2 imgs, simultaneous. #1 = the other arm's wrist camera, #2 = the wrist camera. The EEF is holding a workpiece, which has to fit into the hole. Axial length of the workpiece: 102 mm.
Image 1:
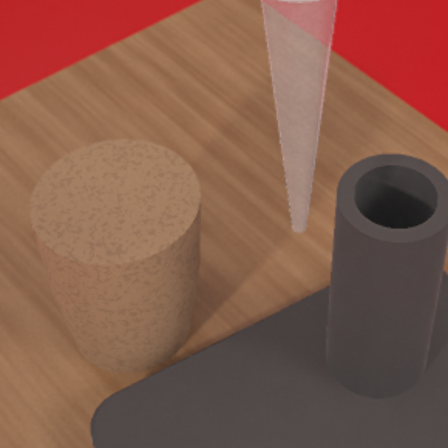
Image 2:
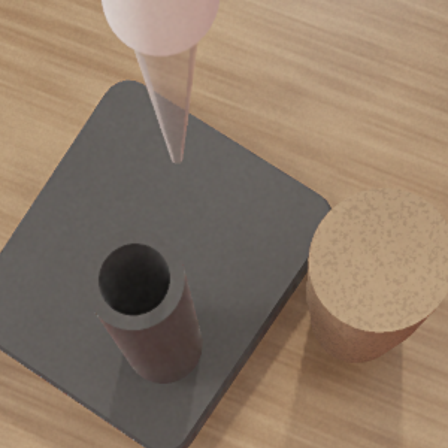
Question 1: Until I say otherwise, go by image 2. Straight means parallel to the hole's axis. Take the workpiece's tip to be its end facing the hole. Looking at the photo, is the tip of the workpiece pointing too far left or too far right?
It's pointing too far left.

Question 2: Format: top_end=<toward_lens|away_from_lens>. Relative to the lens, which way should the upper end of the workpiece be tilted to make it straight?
top_end=away_from_lens

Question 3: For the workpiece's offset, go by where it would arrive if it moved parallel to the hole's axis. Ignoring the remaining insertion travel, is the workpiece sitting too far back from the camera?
Yes.

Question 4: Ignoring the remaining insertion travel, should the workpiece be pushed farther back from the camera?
No.

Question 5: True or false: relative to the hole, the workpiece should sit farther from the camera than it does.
False

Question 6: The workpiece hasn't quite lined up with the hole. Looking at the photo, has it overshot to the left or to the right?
It has overshot to the right.

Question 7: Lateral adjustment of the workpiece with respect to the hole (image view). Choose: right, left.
Left

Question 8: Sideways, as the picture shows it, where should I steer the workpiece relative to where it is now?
Further left
